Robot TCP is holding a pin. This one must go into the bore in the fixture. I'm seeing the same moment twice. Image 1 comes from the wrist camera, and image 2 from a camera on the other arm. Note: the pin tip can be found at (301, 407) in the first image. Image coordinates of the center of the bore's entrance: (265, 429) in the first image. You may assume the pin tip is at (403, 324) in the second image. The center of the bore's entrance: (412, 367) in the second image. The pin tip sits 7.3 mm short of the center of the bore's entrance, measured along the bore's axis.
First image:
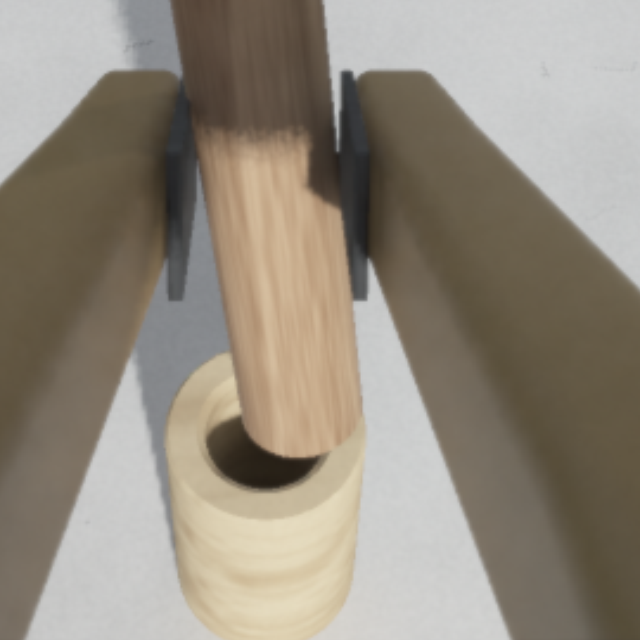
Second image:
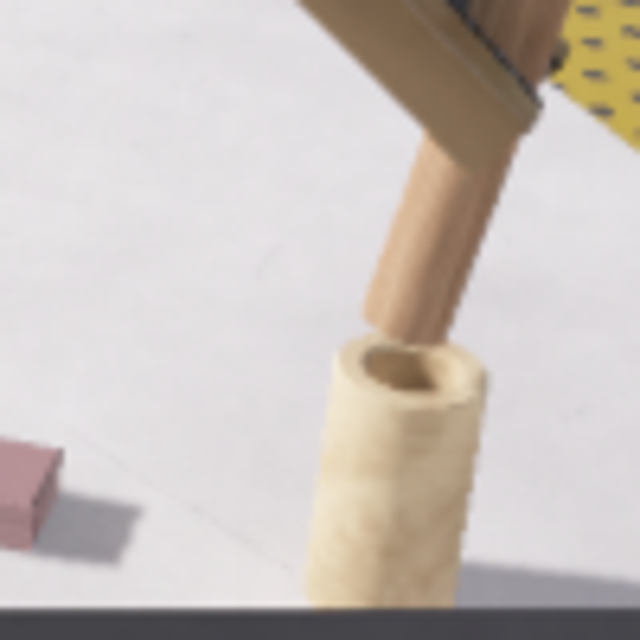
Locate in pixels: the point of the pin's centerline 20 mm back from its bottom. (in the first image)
(282, 261)

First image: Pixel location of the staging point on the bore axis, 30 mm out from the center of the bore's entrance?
(265, 262)

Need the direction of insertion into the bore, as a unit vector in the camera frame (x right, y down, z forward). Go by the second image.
[-0.13, 0.94, 0.32]

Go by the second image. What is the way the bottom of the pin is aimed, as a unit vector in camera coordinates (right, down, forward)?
[-0.32, 0.91, 0.25]

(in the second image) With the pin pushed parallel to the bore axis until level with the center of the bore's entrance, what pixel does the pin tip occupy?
(395, 377)

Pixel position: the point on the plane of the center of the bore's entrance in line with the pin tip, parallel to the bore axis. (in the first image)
(300, 443)

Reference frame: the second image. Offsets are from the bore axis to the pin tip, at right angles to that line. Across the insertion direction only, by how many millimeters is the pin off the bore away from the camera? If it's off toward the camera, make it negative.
-3.1 mm

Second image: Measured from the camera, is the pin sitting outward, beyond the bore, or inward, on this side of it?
Inward

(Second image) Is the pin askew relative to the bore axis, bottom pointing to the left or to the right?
left

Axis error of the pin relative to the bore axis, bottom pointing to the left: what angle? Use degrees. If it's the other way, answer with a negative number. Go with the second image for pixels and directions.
11

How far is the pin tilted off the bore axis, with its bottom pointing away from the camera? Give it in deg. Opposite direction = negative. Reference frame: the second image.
-4

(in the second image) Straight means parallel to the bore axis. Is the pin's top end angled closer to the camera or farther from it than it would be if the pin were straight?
It's angled farther from the camera.

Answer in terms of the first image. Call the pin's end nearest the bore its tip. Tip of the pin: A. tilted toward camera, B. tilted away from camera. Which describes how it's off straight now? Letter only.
A
